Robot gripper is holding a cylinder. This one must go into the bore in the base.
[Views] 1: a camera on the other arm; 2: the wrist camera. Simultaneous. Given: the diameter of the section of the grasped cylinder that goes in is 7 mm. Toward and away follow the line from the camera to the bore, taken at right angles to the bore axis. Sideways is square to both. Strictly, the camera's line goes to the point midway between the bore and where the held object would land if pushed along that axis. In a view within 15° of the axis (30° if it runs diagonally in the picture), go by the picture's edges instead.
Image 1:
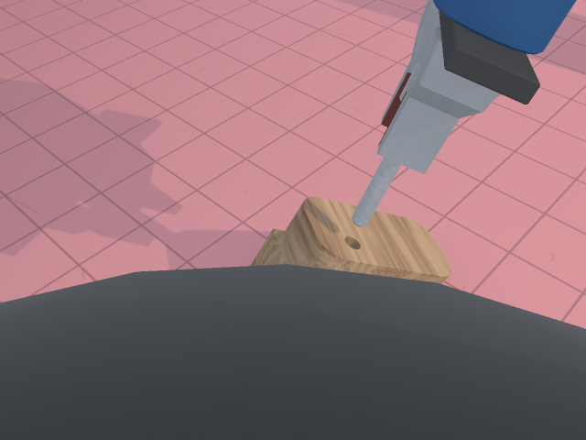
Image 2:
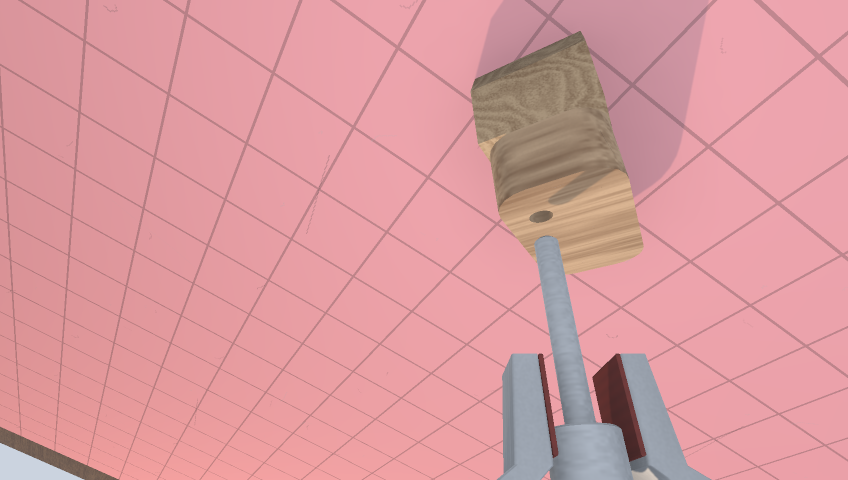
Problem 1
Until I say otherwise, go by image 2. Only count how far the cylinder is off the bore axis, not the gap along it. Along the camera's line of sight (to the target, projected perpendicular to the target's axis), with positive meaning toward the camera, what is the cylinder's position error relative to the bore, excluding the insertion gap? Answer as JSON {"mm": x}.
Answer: {"mm": 3.5}
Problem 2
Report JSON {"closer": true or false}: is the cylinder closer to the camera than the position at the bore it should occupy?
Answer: {"closer": true}
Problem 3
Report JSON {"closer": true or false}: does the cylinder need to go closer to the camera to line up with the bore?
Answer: {"closer": false}
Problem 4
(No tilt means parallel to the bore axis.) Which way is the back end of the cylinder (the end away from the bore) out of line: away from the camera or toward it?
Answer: Toward it
